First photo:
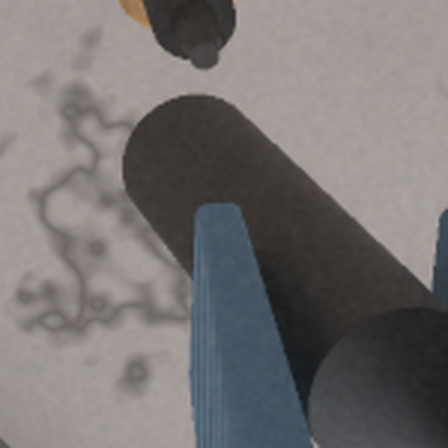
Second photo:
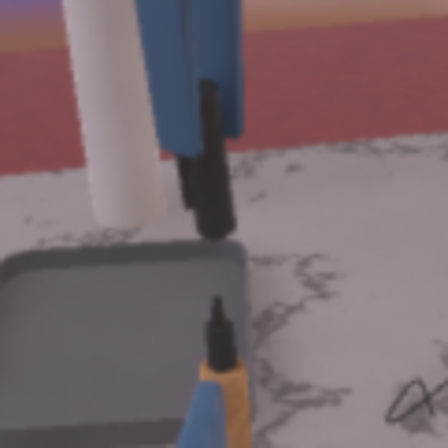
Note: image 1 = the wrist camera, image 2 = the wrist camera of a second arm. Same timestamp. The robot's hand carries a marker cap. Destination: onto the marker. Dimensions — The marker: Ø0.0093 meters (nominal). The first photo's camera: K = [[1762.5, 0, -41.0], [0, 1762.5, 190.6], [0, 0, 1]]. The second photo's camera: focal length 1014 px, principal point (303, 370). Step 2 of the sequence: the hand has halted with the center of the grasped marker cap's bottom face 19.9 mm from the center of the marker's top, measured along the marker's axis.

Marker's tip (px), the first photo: (205, 56)
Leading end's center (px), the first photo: (188, 160)
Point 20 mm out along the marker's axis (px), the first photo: (233, 147)
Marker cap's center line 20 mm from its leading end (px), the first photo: (270, 250)
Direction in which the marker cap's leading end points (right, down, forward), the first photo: [-0.18, -0.35, 0.92]
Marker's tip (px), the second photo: (216, 297)
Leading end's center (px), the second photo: (216, 228)
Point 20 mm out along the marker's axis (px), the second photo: (211, 233)
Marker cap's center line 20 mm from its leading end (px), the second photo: (207, 167)
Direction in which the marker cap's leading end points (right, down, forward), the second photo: [0.07, 0.73, 0.68]
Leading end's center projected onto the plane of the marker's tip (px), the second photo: (222, 291)
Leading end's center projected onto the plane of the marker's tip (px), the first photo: (165, 67)
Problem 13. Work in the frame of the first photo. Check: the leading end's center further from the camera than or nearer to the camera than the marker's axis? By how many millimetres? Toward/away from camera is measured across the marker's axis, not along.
0.0 mm
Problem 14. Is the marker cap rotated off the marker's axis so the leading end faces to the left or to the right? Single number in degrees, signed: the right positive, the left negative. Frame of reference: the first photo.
-12
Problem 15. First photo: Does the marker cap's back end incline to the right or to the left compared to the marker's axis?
Right
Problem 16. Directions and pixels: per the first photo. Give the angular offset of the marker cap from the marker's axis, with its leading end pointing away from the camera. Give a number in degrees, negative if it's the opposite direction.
+2
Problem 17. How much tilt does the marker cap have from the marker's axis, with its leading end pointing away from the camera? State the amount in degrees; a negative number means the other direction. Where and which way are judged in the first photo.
+2
